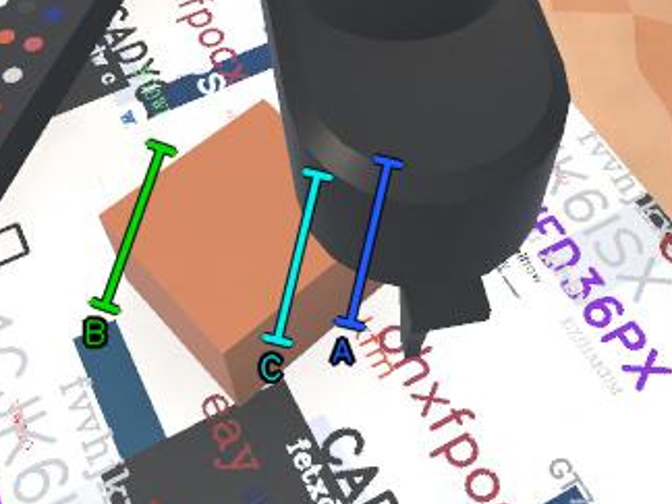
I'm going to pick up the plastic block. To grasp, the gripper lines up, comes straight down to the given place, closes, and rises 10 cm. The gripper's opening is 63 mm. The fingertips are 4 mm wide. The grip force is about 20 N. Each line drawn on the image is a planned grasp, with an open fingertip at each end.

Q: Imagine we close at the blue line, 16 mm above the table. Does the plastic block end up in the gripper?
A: No.
